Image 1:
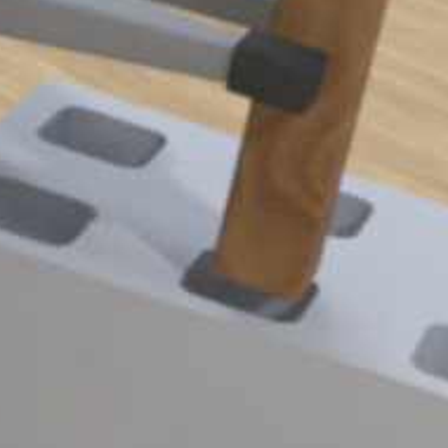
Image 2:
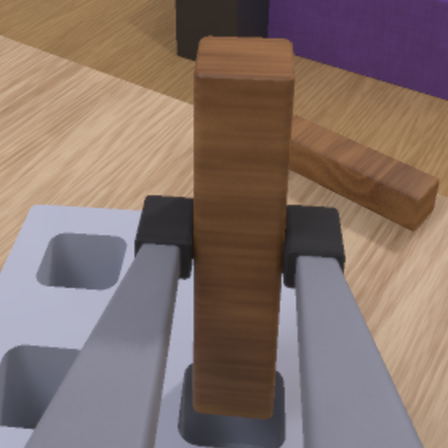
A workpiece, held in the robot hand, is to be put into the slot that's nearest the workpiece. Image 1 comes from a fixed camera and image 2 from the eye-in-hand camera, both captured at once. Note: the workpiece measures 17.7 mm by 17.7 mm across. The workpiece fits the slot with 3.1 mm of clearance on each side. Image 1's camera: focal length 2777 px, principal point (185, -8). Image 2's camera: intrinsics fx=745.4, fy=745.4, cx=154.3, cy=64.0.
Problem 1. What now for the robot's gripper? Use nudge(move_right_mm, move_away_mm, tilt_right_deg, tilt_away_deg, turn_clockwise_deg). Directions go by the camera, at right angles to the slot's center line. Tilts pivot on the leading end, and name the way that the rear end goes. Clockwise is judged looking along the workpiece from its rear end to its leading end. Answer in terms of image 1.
nudge(-2.0, 0.5, 0, 0, 0)
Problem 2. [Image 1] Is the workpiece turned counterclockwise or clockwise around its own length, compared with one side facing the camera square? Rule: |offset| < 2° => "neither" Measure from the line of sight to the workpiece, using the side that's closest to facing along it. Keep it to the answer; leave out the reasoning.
Clockwise
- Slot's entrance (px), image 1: (249, 285)
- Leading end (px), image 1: (263, 272)
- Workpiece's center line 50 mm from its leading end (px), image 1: (325, 27)
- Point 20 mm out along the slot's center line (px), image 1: (273, 189)
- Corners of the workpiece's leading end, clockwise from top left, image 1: (234, 243), (316, 270), (294, 302), (209, 274)
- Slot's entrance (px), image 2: (232, 403)
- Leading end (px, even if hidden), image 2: (233, 385)
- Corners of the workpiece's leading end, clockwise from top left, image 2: (200, 354), (269, 360), (270, 419), (194, 412)
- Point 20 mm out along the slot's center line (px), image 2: (234, 338)
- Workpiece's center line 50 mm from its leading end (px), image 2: (239, 207)
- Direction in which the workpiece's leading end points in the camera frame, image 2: [0.02, 0.90, 0.43]
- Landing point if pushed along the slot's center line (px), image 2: (233, 396)
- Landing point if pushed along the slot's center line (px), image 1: (259, 288)
